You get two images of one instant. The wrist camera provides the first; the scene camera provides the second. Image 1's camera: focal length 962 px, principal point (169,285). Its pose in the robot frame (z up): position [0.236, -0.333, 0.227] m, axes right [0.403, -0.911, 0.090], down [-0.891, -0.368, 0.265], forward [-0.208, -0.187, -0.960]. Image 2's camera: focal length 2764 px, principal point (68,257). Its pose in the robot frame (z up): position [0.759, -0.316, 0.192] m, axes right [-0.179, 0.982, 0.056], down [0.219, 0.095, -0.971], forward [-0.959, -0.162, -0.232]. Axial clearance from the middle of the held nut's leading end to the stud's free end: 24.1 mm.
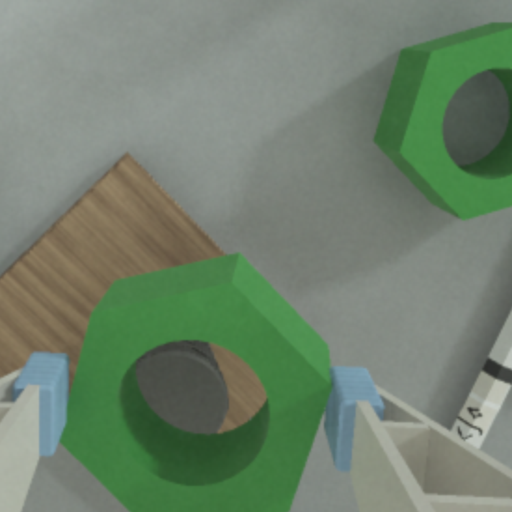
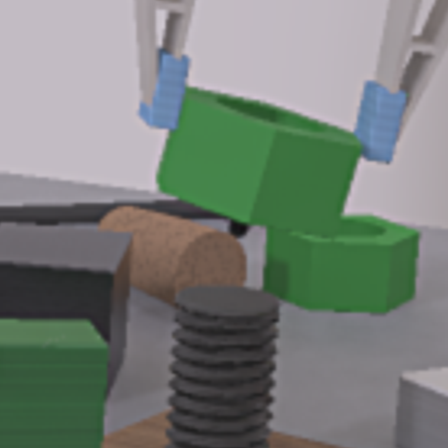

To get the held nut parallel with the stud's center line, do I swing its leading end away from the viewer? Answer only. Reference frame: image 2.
Yes

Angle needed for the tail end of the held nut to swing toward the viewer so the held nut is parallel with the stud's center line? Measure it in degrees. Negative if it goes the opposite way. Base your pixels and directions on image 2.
3

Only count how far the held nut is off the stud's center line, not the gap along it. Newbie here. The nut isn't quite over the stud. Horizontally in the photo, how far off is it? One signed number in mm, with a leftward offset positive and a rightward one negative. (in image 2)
-2 mm

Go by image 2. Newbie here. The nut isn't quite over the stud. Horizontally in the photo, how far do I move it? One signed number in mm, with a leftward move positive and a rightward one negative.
+2 mm

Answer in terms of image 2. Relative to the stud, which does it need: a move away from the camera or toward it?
away

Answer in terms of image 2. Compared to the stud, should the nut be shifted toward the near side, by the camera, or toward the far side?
Toward the far side, 17 mm.

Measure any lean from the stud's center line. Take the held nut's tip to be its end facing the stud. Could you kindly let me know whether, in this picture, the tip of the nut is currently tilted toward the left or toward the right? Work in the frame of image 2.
The tip is tilted toward the left.

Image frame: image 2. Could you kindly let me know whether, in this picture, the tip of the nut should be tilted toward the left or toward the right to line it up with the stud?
The tip should be tilted toward the right.

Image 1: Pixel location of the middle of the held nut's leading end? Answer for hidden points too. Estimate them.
(203,369)

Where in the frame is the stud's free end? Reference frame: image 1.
(172,405)

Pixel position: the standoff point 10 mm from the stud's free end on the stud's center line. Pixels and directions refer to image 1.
(177,425)

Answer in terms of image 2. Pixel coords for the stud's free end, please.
(227,296)

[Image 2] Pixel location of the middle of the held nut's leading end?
(243,206)

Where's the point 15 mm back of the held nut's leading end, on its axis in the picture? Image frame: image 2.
(263,139)

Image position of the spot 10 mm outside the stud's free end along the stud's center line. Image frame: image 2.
(231,252)

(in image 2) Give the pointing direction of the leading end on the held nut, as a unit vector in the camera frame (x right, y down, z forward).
[-0.27, 0.95, 0.18]

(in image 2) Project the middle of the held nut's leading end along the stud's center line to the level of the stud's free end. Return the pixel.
(235,316)

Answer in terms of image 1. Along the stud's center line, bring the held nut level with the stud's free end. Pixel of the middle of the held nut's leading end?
(188,327)

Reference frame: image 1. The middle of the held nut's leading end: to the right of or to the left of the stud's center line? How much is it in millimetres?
Right, 8 mm

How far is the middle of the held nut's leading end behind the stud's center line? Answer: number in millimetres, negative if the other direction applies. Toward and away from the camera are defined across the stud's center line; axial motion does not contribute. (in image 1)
-15
